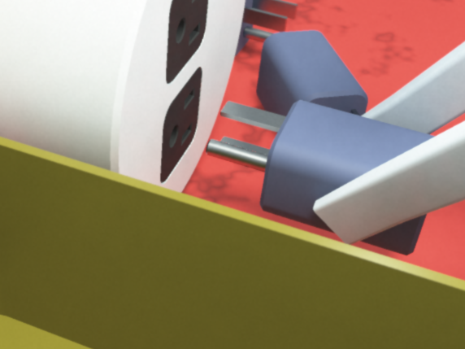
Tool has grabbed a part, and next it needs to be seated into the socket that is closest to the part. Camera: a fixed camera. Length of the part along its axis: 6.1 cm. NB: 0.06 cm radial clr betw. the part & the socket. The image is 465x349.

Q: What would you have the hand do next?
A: It's lined up and straight, so push it straight in.
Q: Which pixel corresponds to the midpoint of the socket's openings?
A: (181, 125)
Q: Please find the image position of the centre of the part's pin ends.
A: (215, 135)
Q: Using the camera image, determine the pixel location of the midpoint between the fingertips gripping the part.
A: (345, 183)
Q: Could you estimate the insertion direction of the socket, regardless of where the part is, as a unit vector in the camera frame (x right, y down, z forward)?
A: [-0.92, -0.27, 0.28]
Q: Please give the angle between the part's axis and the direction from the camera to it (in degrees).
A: 77°
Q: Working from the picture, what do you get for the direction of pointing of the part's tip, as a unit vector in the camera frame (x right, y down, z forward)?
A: [-0.92, -0.28, 0.28]
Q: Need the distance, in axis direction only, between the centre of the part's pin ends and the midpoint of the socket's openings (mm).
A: 10.4 mm
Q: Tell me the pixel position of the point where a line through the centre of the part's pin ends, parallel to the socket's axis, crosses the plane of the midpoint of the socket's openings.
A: (181, 125)
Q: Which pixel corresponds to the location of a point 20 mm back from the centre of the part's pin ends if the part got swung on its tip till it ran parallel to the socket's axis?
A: (282, 154)
